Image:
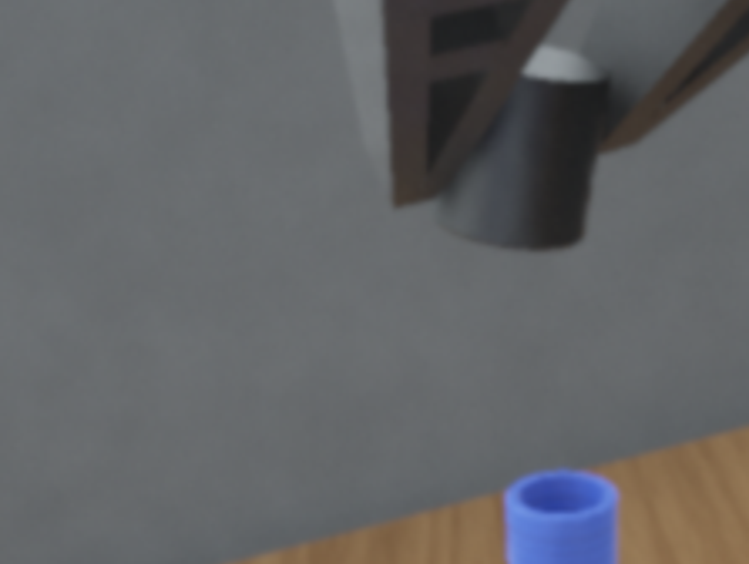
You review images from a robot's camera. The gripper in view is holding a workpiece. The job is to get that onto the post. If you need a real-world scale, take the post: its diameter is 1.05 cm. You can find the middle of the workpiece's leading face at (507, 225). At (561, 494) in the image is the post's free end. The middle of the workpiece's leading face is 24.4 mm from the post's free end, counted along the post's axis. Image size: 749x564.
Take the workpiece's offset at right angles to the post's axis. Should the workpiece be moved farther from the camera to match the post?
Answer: No
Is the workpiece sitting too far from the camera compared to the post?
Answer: Yes
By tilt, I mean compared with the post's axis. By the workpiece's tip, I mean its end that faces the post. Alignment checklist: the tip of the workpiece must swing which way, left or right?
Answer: right
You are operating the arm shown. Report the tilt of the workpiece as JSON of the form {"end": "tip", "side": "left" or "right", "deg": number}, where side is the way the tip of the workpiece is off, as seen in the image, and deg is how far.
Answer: {"end": "tip", "side": "left", "deg": 10.0}
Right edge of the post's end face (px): (616, 492)
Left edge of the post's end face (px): (506, 496)
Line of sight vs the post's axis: 64.8°
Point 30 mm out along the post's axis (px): (554, 163)
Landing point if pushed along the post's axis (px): (518, 484)
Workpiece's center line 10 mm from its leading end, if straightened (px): (502, 101)
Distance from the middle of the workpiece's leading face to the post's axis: 4.9 mm
